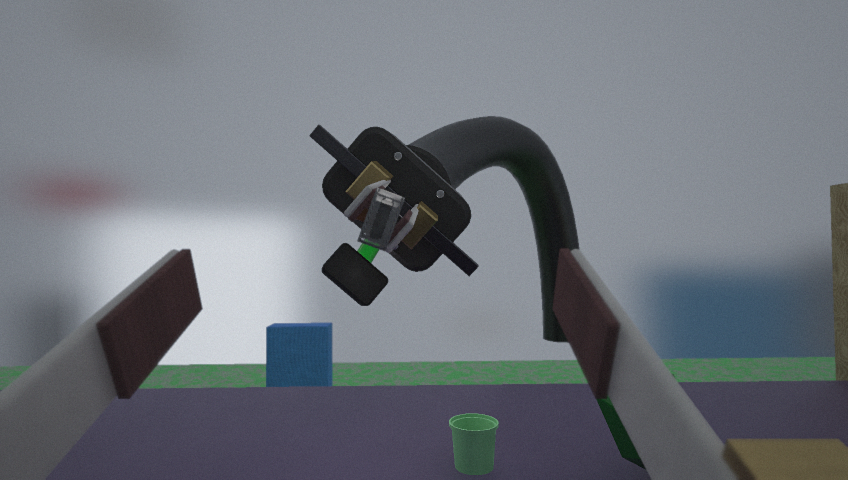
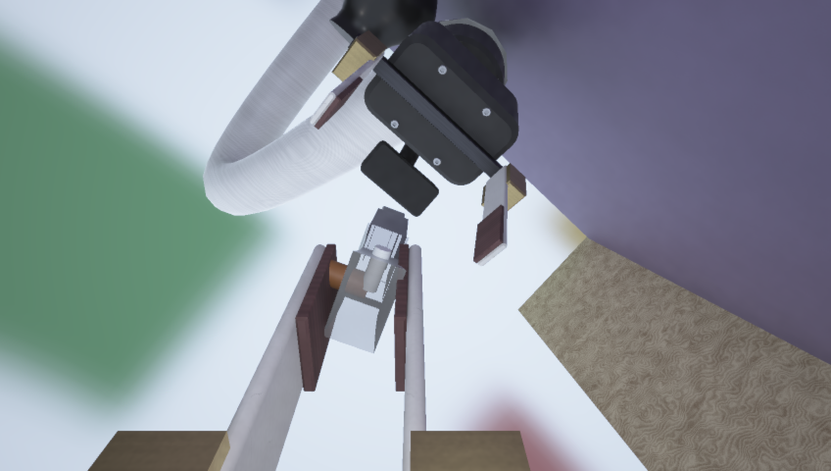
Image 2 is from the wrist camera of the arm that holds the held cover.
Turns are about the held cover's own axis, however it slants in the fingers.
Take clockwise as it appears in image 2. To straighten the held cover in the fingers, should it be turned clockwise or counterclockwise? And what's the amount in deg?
21° counterclockwise

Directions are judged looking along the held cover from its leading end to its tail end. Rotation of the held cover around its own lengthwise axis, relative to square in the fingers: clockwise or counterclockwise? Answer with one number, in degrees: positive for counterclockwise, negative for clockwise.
21

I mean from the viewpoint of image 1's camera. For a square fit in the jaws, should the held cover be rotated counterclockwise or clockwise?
clockwise

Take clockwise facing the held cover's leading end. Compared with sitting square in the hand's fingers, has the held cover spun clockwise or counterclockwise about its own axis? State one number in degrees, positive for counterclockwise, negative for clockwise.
21
